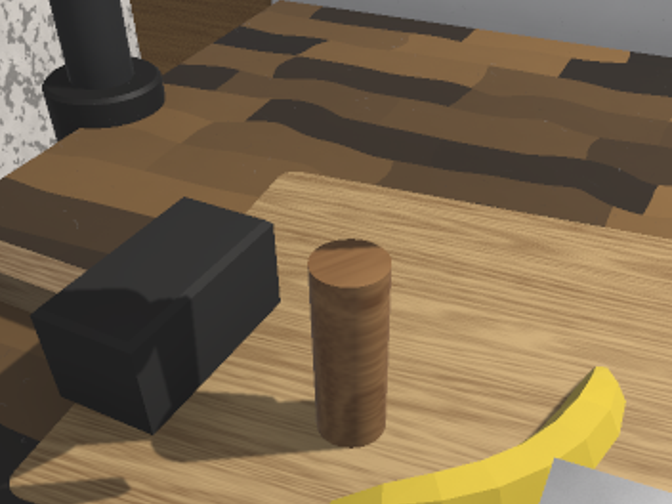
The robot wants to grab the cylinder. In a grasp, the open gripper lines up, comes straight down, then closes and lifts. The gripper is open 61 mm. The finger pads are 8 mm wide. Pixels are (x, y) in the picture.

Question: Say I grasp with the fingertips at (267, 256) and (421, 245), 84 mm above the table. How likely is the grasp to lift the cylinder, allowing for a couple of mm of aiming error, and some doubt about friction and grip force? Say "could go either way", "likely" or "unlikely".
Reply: could go either way
